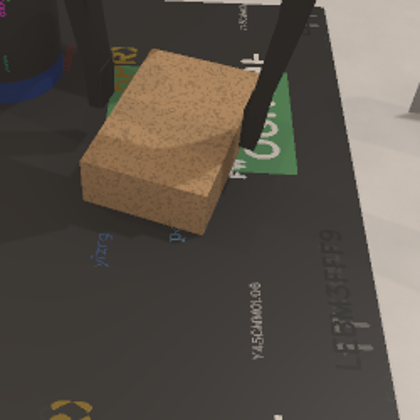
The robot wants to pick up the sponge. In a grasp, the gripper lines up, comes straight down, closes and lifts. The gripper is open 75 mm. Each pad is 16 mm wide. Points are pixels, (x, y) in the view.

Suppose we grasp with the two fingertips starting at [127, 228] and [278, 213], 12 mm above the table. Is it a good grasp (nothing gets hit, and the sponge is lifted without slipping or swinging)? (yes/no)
no
